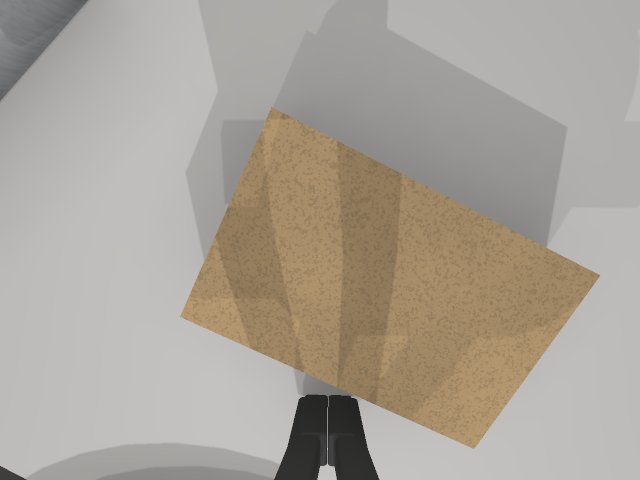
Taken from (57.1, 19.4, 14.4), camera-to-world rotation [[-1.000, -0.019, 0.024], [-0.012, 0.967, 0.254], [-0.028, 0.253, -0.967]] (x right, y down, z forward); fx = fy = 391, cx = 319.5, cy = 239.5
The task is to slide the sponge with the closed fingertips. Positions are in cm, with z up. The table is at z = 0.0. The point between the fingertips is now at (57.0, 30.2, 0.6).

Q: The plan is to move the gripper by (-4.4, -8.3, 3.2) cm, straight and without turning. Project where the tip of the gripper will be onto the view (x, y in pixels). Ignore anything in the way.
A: (493, 234)

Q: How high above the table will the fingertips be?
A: 3.8 cm

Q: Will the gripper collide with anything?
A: Yes.

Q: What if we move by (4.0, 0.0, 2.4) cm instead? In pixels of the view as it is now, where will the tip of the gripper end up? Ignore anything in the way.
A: (215, 451)

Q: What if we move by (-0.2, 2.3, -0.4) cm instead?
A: (332, 447)
